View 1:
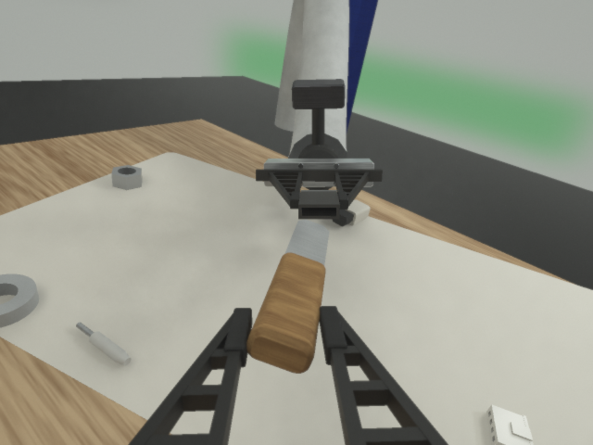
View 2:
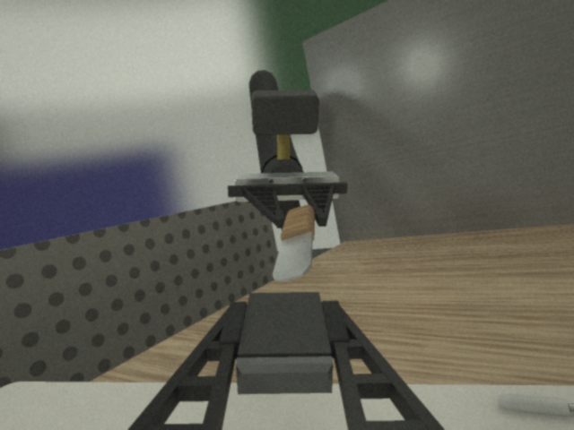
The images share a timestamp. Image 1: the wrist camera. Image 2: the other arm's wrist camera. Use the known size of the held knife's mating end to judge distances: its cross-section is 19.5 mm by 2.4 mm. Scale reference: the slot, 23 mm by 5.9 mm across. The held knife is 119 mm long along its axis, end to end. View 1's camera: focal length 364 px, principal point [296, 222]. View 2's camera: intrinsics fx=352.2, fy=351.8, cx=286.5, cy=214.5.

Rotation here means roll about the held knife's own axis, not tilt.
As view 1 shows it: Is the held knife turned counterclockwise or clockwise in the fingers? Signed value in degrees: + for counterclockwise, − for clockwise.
-18.2
